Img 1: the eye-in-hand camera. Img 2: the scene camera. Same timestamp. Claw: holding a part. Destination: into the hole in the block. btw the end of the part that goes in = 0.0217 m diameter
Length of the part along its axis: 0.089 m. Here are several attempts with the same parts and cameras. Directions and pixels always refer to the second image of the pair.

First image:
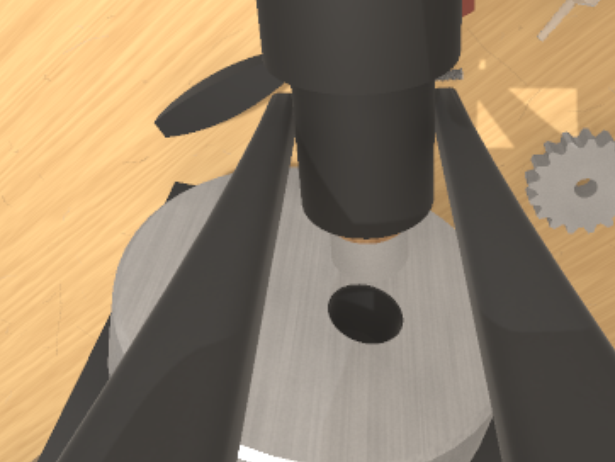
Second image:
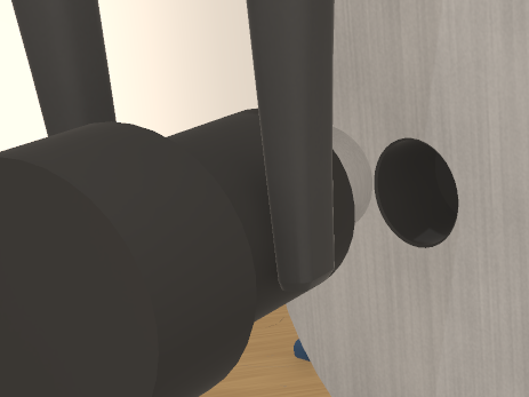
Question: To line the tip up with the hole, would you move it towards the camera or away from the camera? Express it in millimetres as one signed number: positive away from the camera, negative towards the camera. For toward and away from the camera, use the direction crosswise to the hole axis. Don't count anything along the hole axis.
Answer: 9.0

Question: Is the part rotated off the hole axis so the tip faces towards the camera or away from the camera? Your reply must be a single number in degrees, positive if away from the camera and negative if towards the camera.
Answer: 14

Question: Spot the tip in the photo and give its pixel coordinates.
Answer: [327, 176]

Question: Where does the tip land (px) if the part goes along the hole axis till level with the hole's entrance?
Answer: [432, 145]

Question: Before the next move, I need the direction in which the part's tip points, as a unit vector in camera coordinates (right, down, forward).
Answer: [0.43, -0.32, 0.84]

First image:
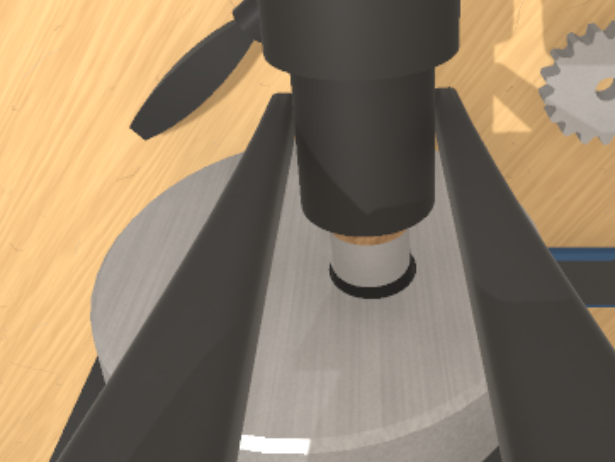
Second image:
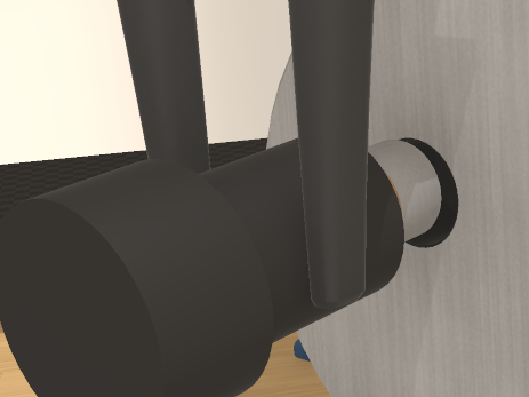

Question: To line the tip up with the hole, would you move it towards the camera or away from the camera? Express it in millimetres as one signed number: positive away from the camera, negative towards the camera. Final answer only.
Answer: 1.3

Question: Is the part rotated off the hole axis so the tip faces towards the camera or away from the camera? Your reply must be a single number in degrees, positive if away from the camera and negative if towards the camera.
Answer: -1

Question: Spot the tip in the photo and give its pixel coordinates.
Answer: [404, 186]

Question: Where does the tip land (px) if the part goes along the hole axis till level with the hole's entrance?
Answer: [416, 182]

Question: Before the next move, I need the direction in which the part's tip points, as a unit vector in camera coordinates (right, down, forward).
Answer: [0.64, -0.35, 0.69]

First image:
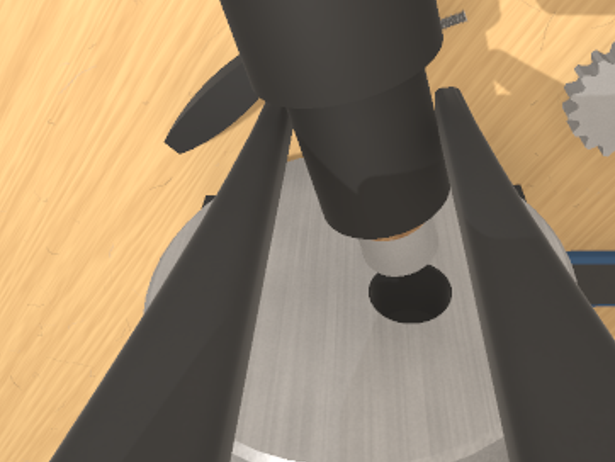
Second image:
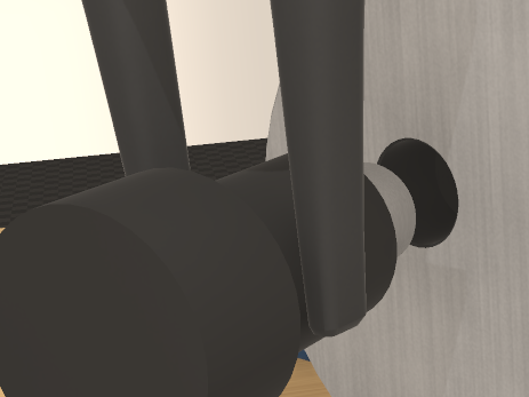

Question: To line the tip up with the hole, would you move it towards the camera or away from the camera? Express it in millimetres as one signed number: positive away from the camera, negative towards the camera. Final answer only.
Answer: 2.2

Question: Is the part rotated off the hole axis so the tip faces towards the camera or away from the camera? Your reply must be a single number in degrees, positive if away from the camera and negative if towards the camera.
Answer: 11

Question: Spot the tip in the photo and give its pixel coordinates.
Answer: [373, 211]

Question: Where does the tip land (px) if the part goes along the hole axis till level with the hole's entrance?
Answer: [423, 194]

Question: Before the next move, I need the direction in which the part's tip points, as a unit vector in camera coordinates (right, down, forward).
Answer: [0.47, -0.31, 0.82]
